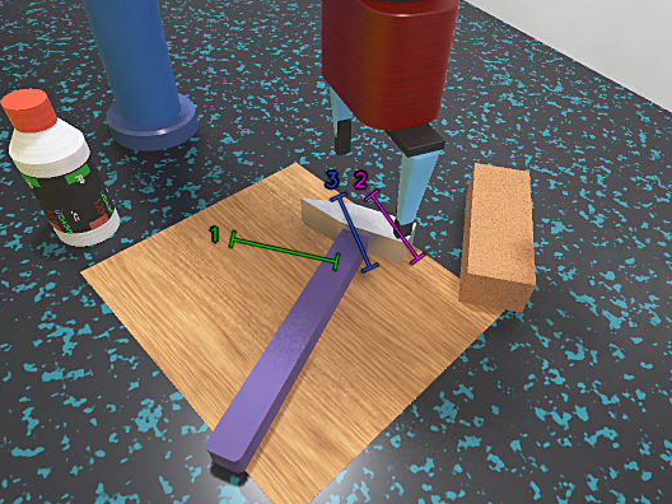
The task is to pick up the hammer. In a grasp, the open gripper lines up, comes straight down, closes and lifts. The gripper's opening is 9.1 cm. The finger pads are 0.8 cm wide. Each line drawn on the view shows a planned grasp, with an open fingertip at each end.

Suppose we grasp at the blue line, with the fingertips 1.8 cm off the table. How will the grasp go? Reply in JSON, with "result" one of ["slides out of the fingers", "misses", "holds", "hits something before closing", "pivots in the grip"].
{"result": "holds"}
